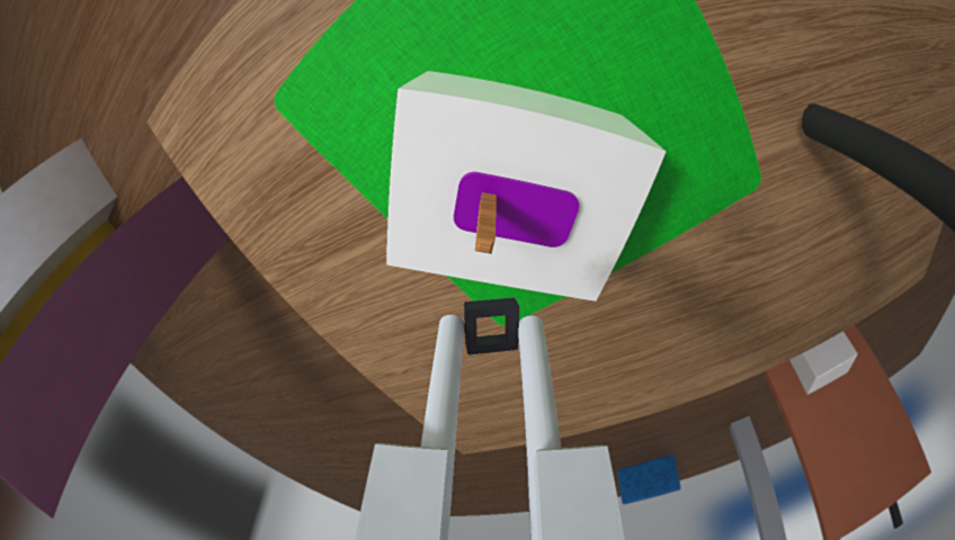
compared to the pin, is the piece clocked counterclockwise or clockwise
counterclockwise

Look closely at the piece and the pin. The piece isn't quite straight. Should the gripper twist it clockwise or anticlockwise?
clockwise

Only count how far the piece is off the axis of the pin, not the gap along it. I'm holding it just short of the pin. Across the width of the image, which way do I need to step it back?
To the left.

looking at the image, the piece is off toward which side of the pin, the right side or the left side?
the right side

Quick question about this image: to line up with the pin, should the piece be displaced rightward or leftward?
It should be displaced leftward.

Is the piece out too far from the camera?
No

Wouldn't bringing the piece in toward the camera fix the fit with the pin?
No

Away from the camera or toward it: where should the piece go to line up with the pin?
Away from it

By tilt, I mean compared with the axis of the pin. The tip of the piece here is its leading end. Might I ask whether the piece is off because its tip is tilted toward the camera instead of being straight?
No

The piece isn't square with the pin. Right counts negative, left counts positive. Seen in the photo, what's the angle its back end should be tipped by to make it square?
10.9°
